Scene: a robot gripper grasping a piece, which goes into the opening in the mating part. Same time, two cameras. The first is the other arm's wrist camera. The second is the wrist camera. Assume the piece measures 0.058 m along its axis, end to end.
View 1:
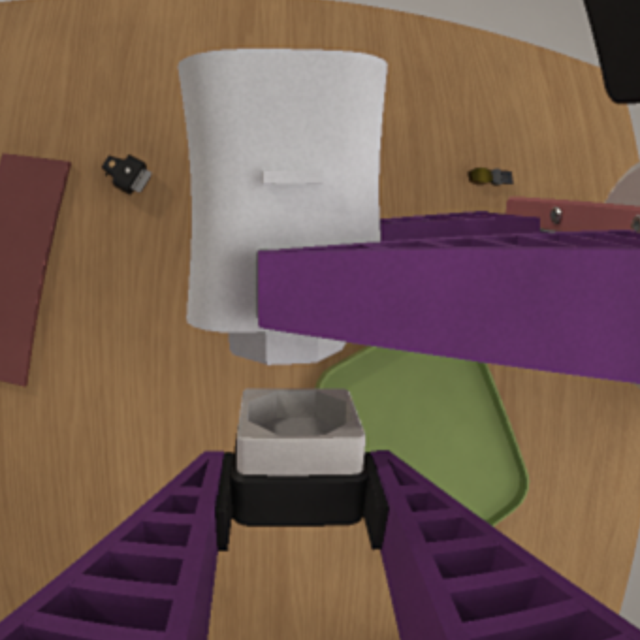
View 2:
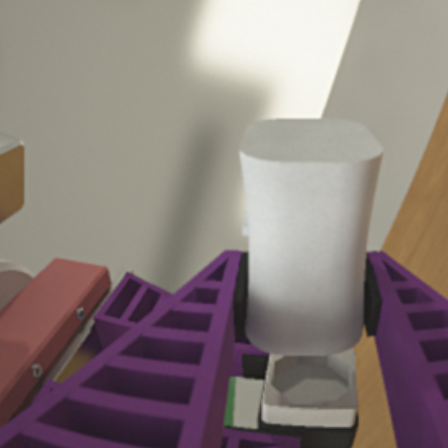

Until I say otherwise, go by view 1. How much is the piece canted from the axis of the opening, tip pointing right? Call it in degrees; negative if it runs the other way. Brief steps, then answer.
Tip at (285, 344)
50 mm back along its center line: (282, 109)
If it were straight, that would be at (287, 109)
The difference has a component of 5.7 px left
At about 4.89 px/mm, that's 5.7 / 4.89 = 1.2 mm
Its tail end leans asin(1.2 / 50) = 1° that way, so its tip points right
So: 1
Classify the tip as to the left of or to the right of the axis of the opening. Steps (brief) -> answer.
Tip at (285, 344), opening at (298, 410)
Gap along the axis ≈ 17.9 mm
Pushed straight in, it lands at (283, 418)
Its miss has a component of 14.8 px left
Scale that way ≈ 4.28 px/mm
Offset = 14.8 / 4.28 = 3.5 mm
So: Left
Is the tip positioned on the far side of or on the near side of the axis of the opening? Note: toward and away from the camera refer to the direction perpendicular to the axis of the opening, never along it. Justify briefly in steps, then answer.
View 1: tip at (285, 344), opening at (298, 410)
View 2: tip at (302, 327), opening at (311, 375)
Let g be the gap along the axis, d the offset away from view 1's camera, and s the offset to the right in view 1
s ≈ -3.5 mm
In view 1 it looks 14.2 mm out along the axis: 0.9 g + 0.43 d + 0.01 s = 14.2
In view 2 it looks -4.2 mm across the axis (right is positive): 1.0 d - 0.01 s = -4.2
Solving: g = 17.8 mm, d = -4.2 mm
So: Near side
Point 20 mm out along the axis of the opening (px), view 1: (301, 330)
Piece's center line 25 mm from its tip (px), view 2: (305, 257)
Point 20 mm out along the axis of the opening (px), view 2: (316, 331)
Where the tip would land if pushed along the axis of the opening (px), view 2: (299, 366)
